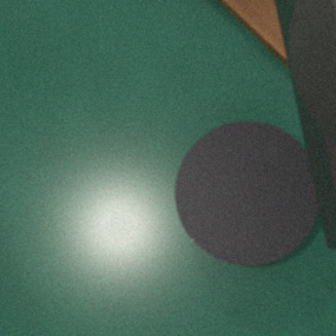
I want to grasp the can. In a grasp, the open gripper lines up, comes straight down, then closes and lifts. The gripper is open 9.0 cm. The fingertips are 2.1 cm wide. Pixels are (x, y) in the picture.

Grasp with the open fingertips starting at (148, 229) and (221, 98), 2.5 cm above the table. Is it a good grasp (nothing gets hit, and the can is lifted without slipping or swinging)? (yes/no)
no
